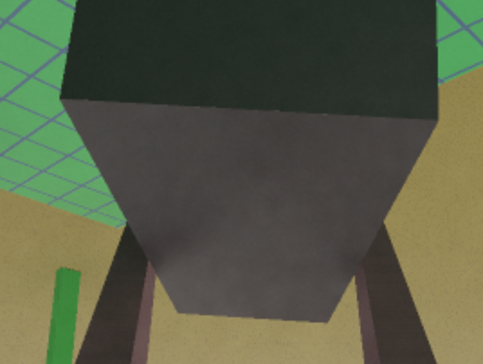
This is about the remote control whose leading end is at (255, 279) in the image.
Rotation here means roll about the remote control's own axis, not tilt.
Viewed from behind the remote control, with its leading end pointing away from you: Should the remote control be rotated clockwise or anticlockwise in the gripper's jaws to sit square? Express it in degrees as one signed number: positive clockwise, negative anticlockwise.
-4

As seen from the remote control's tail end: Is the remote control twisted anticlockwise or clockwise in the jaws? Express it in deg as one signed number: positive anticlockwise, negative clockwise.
-4

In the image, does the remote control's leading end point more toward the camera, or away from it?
away
